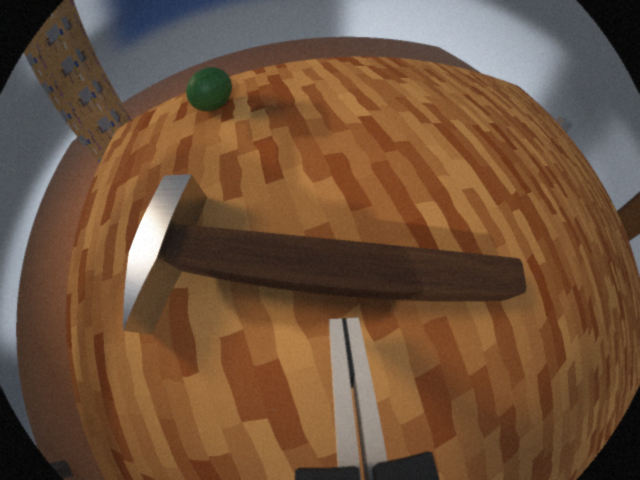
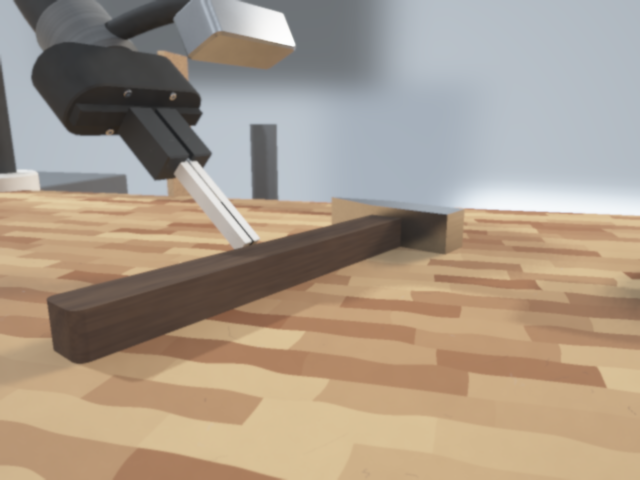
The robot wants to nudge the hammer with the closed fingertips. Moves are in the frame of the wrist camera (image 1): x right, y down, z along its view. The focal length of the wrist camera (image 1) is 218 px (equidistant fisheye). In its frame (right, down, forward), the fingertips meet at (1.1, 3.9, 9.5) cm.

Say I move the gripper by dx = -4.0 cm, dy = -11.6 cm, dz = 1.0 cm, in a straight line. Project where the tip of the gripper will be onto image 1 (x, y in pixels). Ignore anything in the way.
(268, 104)

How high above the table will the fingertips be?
5.4 cm

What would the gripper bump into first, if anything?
The hammer
